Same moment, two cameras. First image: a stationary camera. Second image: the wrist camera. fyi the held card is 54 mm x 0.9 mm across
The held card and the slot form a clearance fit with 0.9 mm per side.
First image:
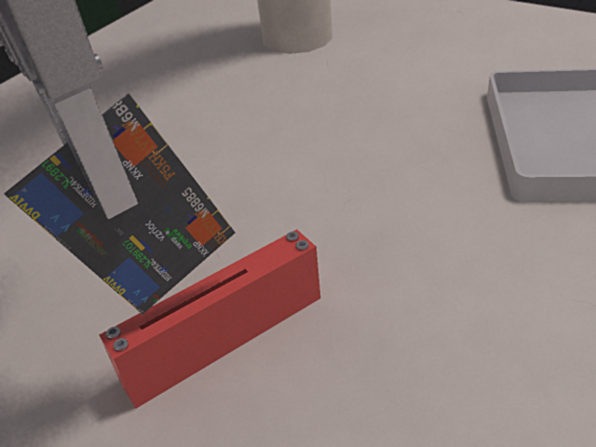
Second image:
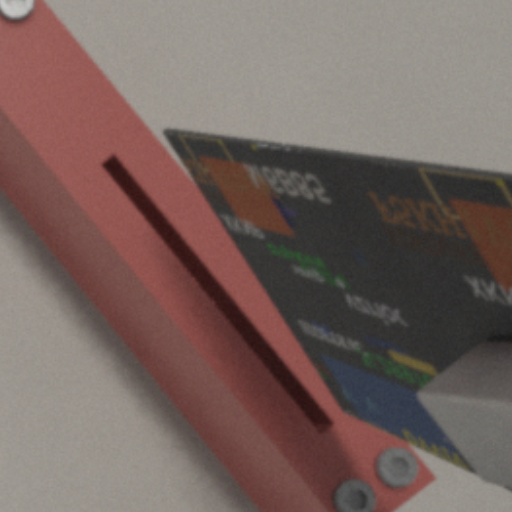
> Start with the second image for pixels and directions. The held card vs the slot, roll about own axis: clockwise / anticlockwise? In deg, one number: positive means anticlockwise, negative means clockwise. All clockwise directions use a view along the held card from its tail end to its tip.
0
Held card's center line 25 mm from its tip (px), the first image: (160, 241)
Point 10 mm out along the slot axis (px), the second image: (236, 285)
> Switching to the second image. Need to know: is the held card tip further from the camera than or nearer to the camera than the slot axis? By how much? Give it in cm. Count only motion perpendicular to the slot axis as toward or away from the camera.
0.1 cm further
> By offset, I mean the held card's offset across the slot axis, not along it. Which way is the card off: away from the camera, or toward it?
away
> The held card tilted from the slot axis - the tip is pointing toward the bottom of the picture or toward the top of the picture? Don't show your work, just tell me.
Up
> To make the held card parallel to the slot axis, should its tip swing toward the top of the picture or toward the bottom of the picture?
Down
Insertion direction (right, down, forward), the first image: [0.08, 0.75, 0.66]
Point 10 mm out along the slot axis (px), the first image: (191, 282)
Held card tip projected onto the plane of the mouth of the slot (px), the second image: (221, 287)
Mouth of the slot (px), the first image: (195, 297)
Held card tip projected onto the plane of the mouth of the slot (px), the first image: (196, 299)
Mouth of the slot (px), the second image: (216, 292)
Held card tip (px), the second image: (257, 275)
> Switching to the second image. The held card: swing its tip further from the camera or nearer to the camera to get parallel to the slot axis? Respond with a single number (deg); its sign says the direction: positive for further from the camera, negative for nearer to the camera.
5
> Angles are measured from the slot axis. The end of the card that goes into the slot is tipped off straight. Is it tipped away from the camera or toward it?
toward
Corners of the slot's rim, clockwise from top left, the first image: (139, 326), (245, 268), (248, 271), (141, 329)
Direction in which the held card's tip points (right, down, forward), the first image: [0.36, 0.58, 0.73]
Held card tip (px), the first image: (189, 272)
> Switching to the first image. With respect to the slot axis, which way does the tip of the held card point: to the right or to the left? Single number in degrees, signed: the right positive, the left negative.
19
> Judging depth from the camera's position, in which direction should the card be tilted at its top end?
Away from the camera's position
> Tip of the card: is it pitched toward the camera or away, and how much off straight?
Away, 5°
